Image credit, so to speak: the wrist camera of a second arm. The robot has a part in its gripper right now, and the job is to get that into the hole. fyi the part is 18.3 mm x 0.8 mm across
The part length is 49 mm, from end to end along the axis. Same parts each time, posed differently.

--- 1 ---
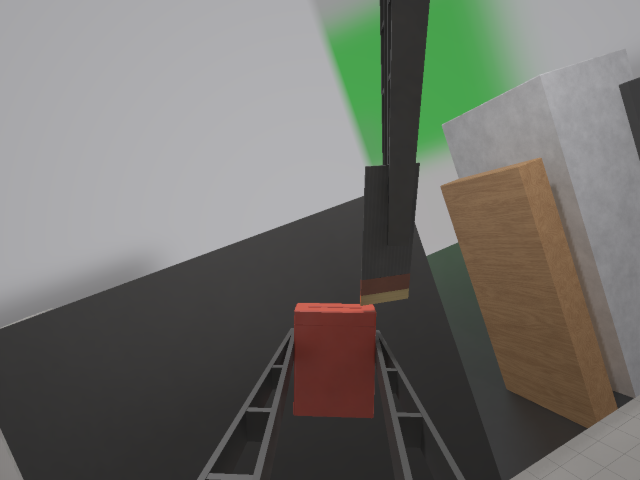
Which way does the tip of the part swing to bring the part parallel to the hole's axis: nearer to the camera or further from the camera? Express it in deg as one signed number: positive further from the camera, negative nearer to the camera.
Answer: -17
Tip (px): (384, 301)
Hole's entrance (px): (335, 307)
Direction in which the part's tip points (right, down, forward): [0.01, 0.93, 0.38]

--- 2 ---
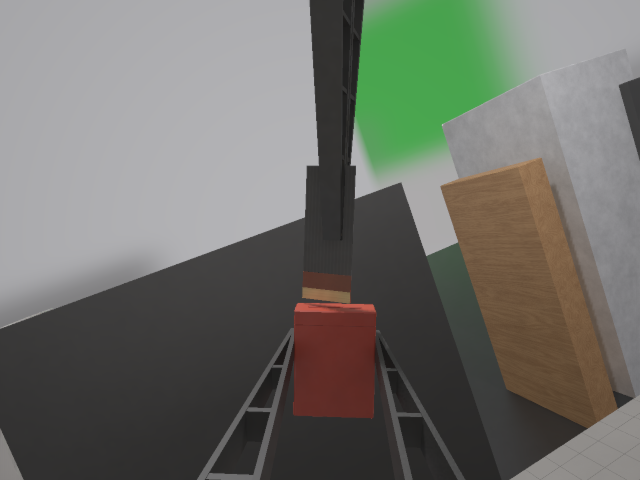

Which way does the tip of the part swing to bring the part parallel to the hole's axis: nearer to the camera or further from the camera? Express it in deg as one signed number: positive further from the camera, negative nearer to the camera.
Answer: 0
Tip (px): (325, 300)
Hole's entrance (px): (335, 307)
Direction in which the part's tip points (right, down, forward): [-0.04, 0.99, 0.09]

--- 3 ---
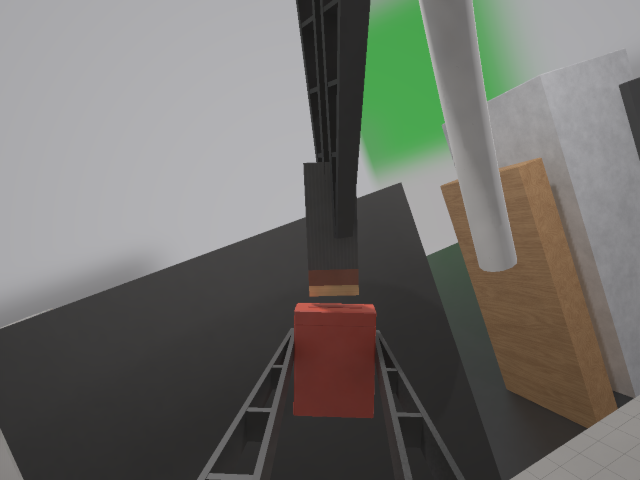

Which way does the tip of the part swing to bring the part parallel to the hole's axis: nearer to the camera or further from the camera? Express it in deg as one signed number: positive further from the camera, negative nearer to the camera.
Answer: -6
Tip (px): (334, 295)
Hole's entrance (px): (335, 307)
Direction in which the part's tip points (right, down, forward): [0.04, 0.98, 0.20]

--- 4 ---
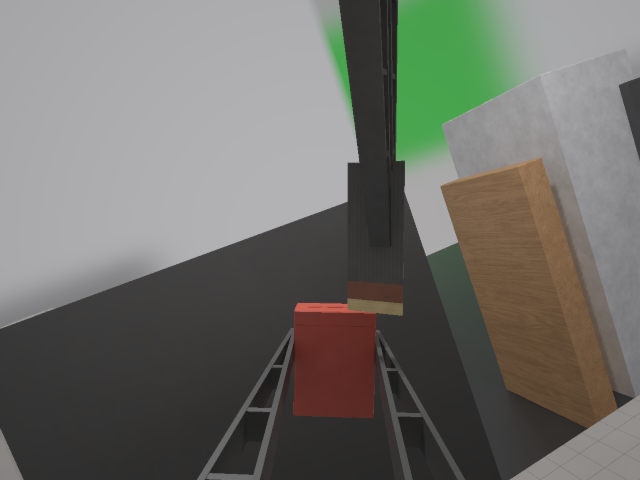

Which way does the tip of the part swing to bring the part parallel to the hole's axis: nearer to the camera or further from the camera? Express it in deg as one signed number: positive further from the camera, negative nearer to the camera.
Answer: -2
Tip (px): (374, 312)
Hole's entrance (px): (335, 307)
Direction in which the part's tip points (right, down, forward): [0.01, 0.99, 0.12]

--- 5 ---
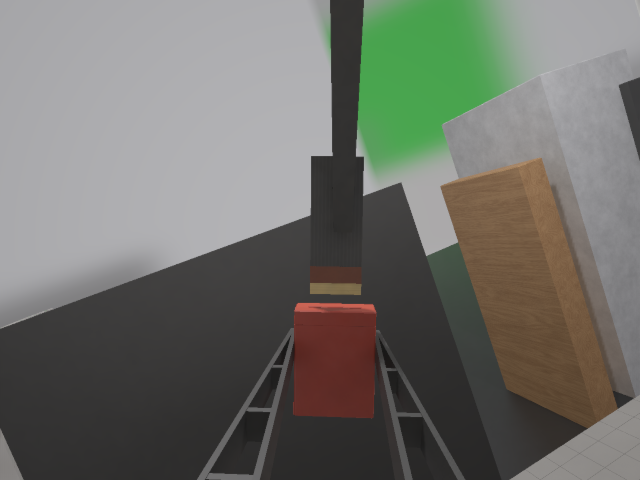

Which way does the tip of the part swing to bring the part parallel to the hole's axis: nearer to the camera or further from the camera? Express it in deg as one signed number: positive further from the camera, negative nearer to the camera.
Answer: 0
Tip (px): (335, 294)
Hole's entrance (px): (335, 307)
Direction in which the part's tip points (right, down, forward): [-0.01, 1.00, 0.09]
